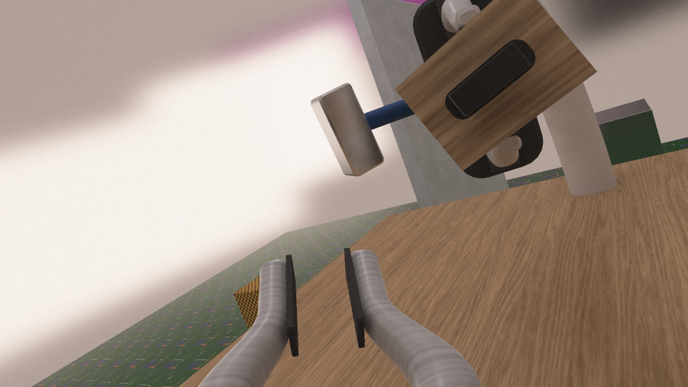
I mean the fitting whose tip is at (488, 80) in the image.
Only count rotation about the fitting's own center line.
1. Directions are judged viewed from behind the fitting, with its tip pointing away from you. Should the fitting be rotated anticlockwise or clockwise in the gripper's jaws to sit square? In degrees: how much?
Anticlockwise, 20°
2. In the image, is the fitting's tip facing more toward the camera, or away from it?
Toward
